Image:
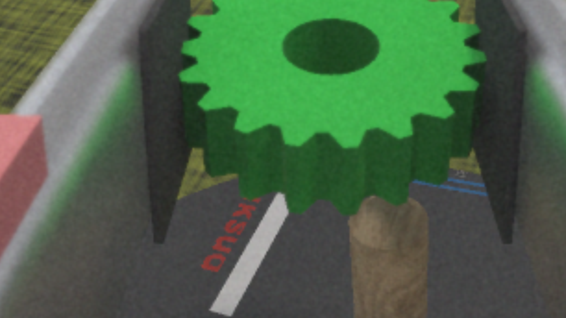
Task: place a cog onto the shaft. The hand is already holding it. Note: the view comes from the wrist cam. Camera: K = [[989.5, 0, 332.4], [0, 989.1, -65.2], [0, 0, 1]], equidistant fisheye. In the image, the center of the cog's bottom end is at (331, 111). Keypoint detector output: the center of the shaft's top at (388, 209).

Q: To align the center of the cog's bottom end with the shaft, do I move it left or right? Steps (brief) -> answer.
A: Bottom at (331, 111), shaft at (388, 209)
Gap along the axis ≈ 17.2 mm
Pushed straight on, it lands at (338, 222)
Its miss has a component of 50.2 px left
Scale that way ≈ 8.42 px/mm
Offset = 50.2 / 8.42 = 6.0 mm
Final answer: Right

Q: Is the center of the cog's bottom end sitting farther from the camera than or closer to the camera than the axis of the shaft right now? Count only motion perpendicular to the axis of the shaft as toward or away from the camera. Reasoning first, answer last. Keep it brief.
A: Bottom at (331, 111), shaft at (388, 209)
Gap along the axis ≈ 17.2 mm
Pushed straight on, it lands at (338, 222)
Its miss has a component of 11.2 px closer to the camera
Scale that way ≈ 5.88 px/mm
Offset = 11.2 / 5.88 = 1.9 mm
Final answer: Closer
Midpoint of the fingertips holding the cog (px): (332, 48)
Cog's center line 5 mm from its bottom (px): (331, 74)
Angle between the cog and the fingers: 74 deg
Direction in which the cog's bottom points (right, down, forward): [0.00, 0.88, 0.48]
